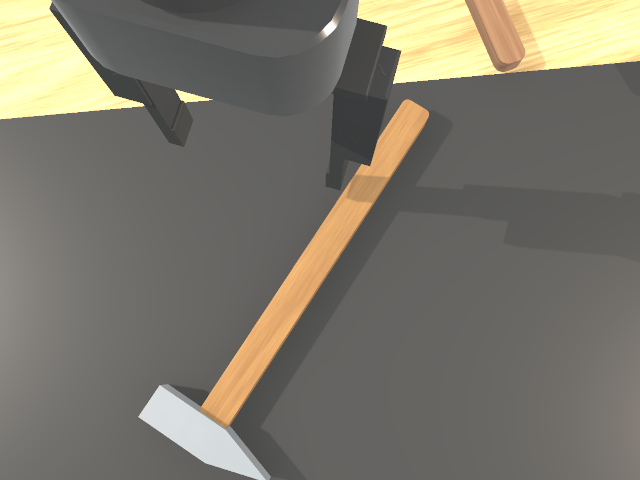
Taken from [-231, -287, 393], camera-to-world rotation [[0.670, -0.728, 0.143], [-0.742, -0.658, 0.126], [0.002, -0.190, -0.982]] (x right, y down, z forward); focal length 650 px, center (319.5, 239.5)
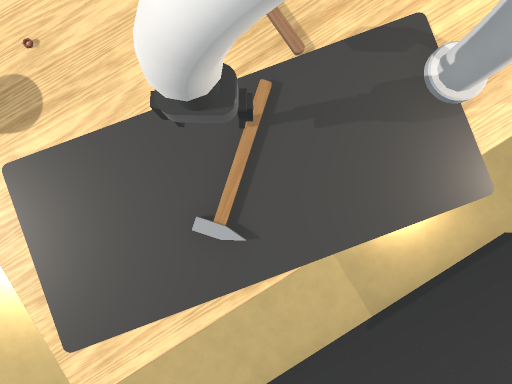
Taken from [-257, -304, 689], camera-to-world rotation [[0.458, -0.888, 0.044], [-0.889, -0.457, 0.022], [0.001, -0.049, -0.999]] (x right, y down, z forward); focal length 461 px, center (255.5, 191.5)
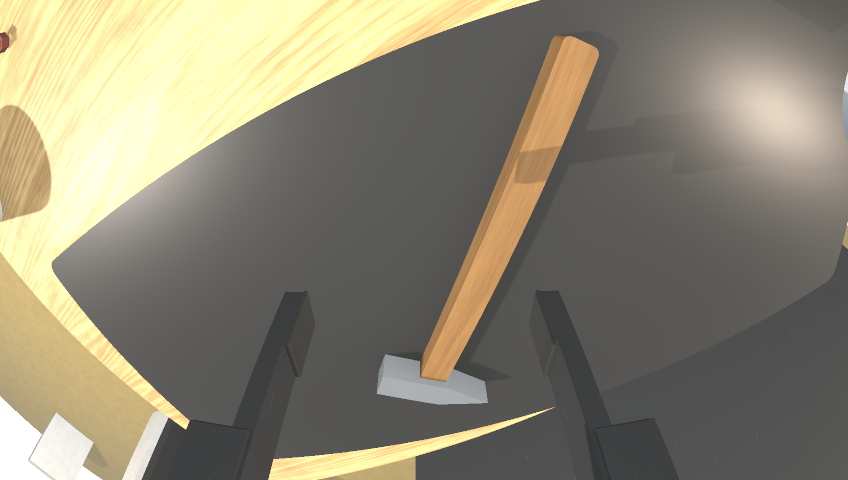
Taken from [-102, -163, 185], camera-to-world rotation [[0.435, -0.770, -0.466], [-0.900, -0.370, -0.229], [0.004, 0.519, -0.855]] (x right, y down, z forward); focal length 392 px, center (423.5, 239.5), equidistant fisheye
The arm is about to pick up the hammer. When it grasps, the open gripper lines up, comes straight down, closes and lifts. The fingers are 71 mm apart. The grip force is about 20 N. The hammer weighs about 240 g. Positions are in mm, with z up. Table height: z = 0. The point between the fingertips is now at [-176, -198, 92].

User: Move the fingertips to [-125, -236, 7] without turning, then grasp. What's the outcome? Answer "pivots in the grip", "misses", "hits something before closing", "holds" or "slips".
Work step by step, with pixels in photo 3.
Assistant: Open fingertips: [465, 139] and [603, 145]
Their height above the table: 7 mm
Way in: clear.
The fingers overlap it by 8 mm from their tips.
Width at the pads: 23 mm
Once gripped, the pads press on it about 15° from head-on.
Weight: about 240 g
Center of mass: [433, 365], 162 mm horizontally from the middle of where it's gripped
That's more twist than the pads can resist.
Answer: pivots in the grip

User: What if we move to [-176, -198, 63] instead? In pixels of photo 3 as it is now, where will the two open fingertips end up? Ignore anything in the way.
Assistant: [329, 258] and [514, 257]

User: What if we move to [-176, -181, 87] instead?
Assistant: [267, 278] and [484, 279]

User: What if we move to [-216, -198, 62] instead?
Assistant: [303, 322] and [463, 324]

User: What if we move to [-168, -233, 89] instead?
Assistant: [420, 321] and [616, 313]

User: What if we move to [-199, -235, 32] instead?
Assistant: [397, 284] and [537, 282]

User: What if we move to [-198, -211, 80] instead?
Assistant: [336, 336] and [519, 335]

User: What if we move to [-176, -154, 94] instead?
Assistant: [188, 260] and [406, 261]
